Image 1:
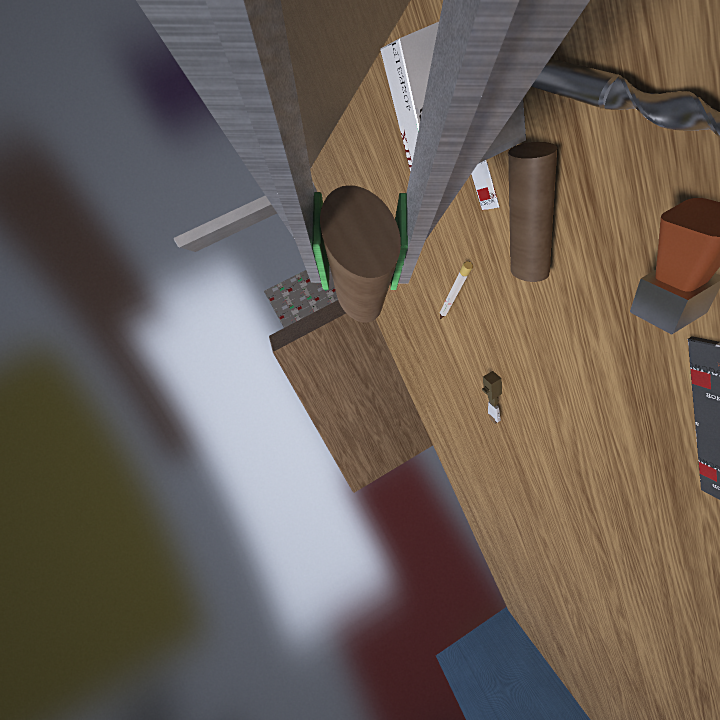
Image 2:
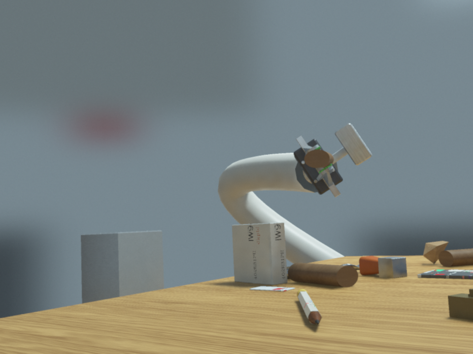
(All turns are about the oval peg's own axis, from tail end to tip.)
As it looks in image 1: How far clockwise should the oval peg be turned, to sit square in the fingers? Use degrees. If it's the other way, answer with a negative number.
+29.5
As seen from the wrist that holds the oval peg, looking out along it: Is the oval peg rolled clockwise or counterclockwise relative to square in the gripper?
Counterclockwise
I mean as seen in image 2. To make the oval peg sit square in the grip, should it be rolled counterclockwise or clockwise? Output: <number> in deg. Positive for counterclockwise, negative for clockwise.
+29.5
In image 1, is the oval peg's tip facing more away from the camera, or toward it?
Away
